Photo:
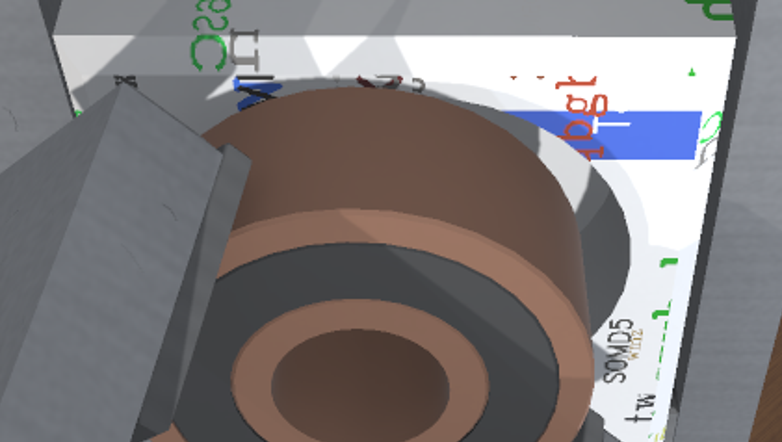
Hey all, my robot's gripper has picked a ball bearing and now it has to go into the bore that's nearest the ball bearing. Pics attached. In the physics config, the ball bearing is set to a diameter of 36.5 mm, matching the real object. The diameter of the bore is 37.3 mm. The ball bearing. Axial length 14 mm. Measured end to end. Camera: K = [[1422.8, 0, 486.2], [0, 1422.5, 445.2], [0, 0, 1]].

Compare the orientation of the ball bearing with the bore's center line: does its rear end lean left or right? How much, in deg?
Right, 1°
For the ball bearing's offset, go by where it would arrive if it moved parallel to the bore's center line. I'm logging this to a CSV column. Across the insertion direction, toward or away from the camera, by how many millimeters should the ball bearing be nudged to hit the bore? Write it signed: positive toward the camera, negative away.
-1.8
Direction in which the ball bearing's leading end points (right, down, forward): [-0.03, -0.77, 0.64]
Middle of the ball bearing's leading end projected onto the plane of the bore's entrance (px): (366, 247)
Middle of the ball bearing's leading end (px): (364, 267)
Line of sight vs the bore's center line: 47°
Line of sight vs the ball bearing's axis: 43°
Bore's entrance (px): (414, 264)
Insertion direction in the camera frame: [0.00, -0.81, 0.59]
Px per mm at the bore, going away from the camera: 8.0
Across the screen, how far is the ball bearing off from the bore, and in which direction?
4.2 mm to the left
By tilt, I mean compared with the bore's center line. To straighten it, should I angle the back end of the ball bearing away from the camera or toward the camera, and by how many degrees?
Away from the camera, 4 degrees
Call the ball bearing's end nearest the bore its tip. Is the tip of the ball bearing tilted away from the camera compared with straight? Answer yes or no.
yes
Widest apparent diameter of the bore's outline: 435 px
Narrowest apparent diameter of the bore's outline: 299 px
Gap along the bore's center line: 2.3 mm
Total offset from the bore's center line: 4.6 mm
